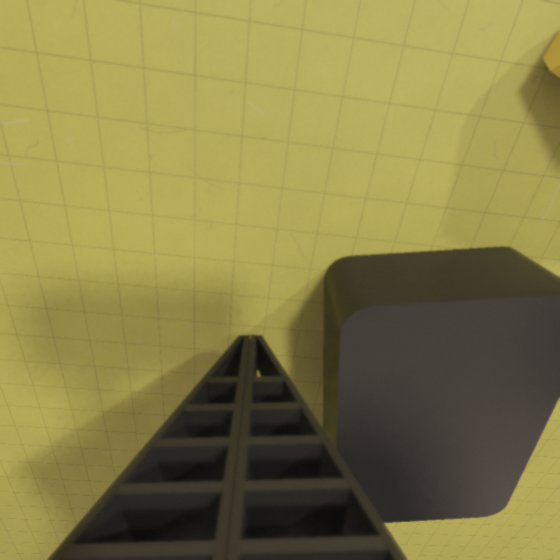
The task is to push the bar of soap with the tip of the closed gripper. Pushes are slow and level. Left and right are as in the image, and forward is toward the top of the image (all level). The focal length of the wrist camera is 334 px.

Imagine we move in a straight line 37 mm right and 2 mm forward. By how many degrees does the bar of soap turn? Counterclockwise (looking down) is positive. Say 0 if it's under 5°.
-17

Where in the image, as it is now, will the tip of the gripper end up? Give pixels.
[376, 344]

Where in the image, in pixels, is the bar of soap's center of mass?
[421, 398]
